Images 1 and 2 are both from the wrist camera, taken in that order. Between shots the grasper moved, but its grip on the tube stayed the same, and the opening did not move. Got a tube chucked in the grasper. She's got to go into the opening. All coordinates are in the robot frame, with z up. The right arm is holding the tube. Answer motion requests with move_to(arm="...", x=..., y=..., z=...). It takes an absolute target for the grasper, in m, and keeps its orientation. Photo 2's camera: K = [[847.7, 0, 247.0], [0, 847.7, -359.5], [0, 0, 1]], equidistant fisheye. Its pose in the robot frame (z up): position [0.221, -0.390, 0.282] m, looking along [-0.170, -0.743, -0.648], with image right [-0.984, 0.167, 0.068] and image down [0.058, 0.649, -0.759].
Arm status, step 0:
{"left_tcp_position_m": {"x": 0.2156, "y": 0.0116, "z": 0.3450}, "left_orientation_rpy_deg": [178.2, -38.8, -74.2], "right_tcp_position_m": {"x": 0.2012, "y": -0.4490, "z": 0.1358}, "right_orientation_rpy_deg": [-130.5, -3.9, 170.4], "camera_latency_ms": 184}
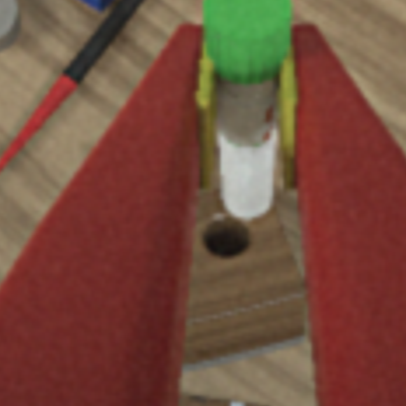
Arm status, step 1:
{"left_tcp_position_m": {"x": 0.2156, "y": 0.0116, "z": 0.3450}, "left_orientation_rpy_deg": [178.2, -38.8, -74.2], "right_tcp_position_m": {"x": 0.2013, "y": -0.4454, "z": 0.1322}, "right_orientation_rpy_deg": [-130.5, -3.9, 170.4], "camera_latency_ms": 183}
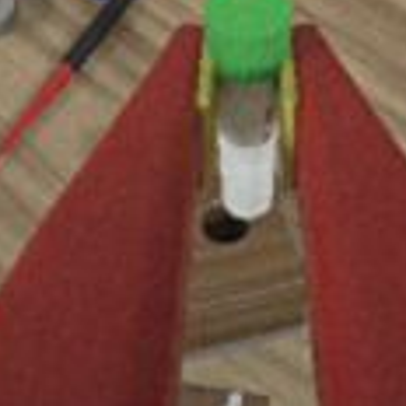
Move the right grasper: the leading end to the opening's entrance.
move_to(arm="right", x=0.2041, y=-0.4475, z=0.0915)
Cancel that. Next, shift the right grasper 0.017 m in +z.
move_to(arm="right", x=0.2013, y=-0.4454, z=0.1492)
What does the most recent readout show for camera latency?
183 ms
